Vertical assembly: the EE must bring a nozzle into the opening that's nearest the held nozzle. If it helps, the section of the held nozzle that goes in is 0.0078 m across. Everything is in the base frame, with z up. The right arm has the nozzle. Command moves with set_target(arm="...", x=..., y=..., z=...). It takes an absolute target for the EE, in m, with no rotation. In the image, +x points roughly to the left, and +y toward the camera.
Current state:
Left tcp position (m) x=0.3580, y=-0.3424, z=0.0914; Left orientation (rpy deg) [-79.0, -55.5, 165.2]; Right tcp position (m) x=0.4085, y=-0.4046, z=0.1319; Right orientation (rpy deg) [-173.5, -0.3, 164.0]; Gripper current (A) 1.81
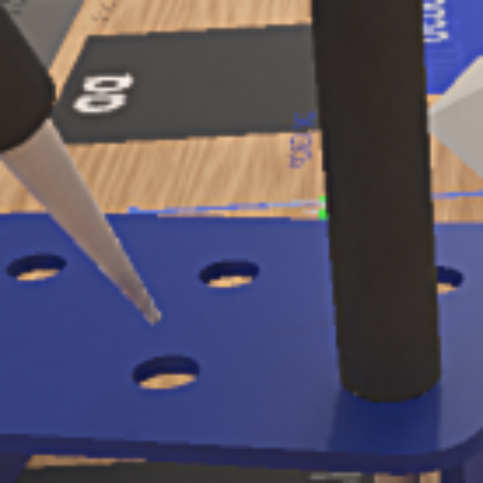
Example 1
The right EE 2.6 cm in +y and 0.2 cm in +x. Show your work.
Now at x=0.4085, y=-0.4046, z=0.1319
Move by x=0.0020, y=0.0260, z=0.0000
x: 0.4085 + 0.0020 = 0.4105
y: -0.4046 + 0.0260 = -0.3786
z: 0.1319 + 0.0000 = 0.1319
So: set_target(arm="right", x=0.4105, y=-0.3786, z=0.1319)
